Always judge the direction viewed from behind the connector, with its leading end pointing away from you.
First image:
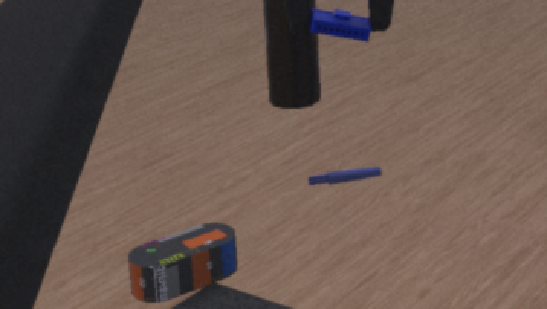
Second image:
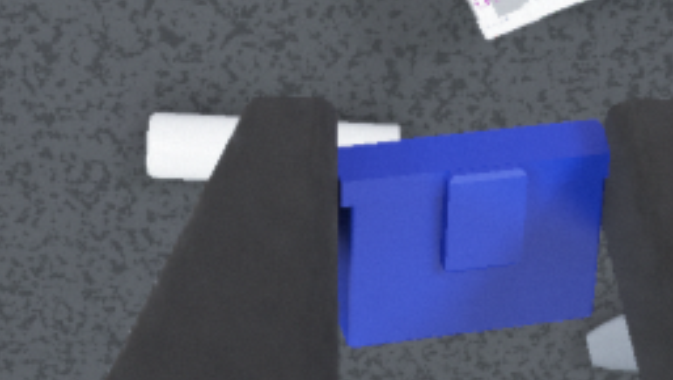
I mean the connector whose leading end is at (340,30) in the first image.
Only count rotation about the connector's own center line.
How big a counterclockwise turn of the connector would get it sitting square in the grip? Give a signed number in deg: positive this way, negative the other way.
-13
